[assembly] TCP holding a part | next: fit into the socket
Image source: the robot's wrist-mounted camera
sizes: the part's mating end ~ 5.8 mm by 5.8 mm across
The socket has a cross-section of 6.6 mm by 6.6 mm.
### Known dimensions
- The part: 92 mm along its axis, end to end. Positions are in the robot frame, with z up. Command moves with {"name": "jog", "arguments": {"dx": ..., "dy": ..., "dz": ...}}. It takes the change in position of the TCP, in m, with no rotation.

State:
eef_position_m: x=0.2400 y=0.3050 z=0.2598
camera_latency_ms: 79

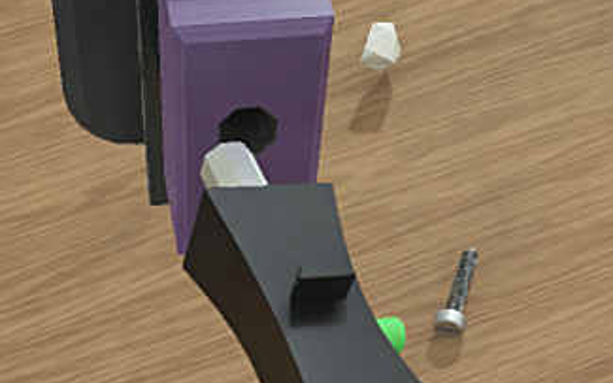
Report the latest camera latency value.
79 ms

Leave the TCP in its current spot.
{"name": "jog", "arguments": {"dx": 0.0000, "dy": 0.0000, "dz": 0.0000}}
